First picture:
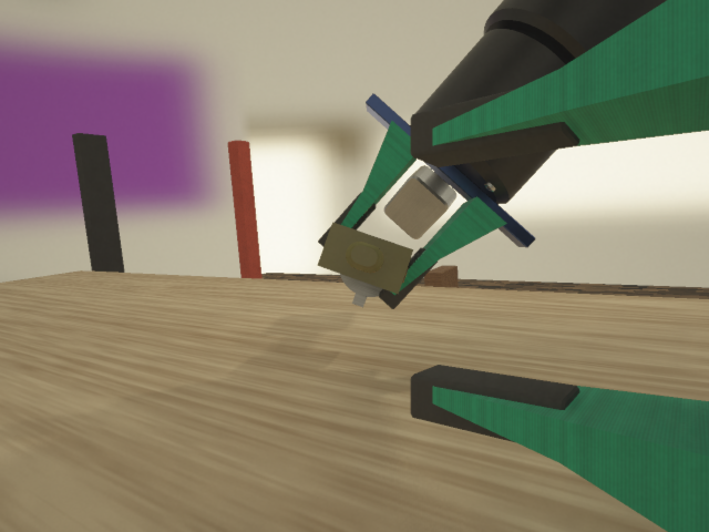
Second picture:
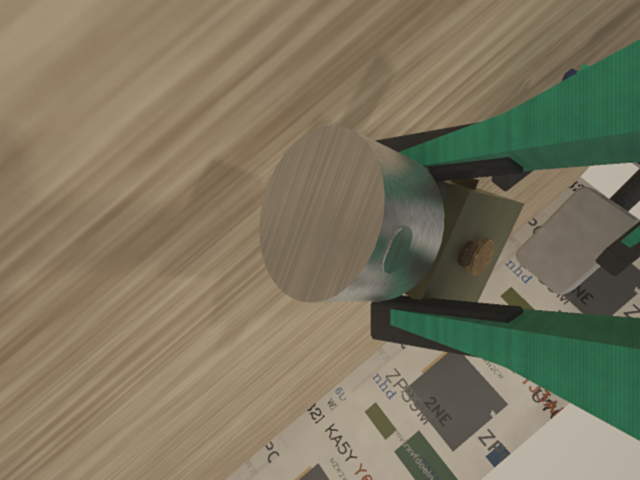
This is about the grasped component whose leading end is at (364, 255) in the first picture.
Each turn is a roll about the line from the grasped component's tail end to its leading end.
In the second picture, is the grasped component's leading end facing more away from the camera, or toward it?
away

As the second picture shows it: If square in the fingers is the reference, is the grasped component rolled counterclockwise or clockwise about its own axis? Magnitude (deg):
23 degrees clockwise

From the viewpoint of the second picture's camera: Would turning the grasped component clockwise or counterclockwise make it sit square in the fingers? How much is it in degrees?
23 degrees counterclockwise

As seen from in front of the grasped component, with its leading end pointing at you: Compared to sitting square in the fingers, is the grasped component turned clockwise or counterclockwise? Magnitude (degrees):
23 degrees counterclockwise
